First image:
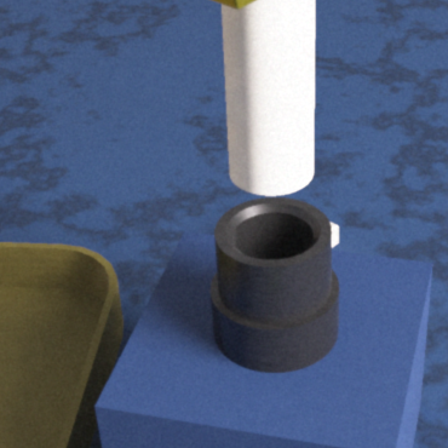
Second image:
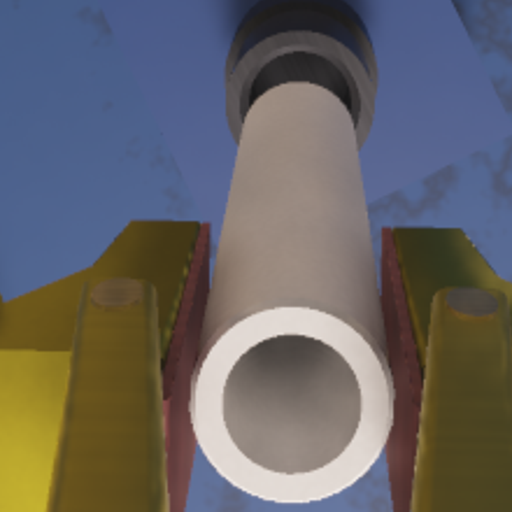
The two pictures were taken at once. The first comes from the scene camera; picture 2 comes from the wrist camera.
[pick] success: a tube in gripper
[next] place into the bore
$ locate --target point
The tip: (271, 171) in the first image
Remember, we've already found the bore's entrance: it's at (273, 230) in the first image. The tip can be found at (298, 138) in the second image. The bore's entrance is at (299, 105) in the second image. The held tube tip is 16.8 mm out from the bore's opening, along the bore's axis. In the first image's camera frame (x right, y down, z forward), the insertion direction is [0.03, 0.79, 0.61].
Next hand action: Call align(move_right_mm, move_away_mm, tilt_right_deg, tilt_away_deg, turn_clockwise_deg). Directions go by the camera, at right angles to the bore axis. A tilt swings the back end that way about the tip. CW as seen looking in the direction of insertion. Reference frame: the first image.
align(0.0, 0.0, 0, 0, 0)
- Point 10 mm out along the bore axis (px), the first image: (272, 196)
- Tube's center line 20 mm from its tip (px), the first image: (269, 94)
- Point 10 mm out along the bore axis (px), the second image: (299, 124)
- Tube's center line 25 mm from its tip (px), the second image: (296, 206)
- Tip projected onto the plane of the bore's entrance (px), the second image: (299, 105)
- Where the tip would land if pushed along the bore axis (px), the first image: (273, 230)

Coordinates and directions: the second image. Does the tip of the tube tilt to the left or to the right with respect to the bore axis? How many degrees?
0°

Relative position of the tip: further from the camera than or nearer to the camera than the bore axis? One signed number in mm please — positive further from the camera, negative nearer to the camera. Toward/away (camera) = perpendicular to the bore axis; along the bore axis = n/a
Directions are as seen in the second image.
0
